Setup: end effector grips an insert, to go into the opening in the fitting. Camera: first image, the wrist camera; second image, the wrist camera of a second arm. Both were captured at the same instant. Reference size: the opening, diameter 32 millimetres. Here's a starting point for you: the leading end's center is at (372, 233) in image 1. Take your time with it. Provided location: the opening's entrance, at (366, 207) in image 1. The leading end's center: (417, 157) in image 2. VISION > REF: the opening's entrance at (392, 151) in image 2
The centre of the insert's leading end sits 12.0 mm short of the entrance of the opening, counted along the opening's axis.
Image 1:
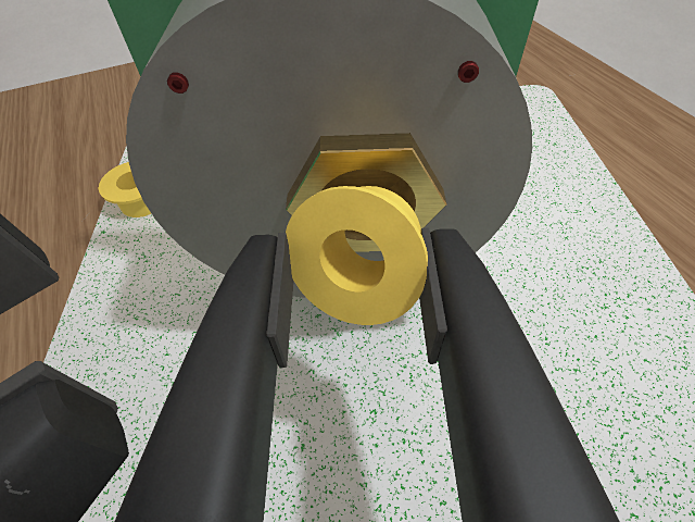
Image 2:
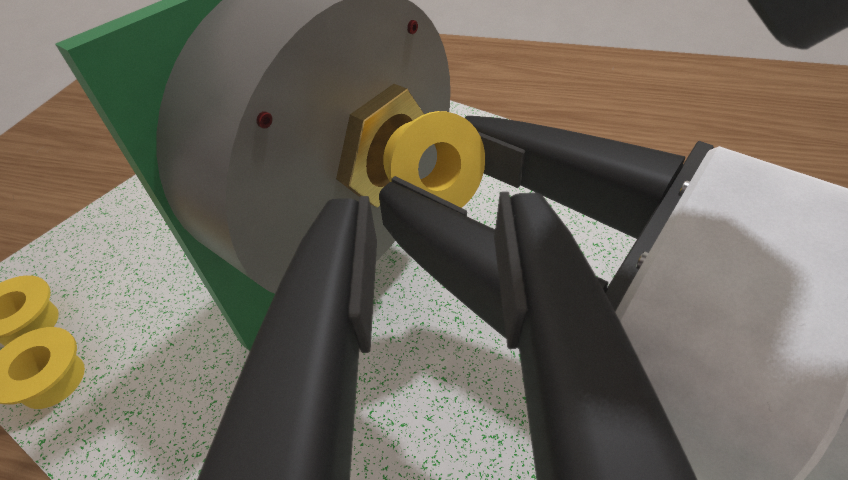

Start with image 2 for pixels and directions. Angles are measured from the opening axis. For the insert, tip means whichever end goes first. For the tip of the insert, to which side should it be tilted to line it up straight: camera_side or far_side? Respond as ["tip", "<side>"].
["tip", "camera_side"]
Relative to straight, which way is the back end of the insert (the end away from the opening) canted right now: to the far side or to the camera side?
Camera side
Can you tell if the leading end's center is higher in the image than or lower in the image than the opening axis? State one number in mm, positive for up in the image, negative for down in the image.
+1.8
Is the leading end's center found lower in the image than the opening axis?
no
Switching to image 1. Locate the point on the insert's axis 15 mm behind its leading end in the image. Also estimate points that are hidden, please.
(356, 255)
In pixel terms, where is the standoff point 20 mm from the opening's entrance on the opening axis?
(368, 256)
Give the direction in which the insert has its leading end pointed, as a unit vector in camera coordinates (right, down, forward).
[0.35, -0.45, 0.82]
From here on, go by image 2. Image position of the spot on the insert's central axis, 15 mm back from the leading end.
(434, 164)
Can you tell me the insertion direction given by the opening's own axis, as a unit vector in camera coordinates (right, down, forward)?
[-0.80, -0.42, 0.43]
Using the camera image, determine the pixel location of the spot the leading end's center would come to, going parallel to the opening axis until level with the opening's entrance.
(394, 147)
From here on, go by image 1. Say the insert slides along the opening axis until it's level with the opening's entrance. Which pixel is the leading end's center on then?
(371, 205)
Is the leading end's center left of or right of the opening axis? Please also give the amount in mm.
right, 1.7 mm
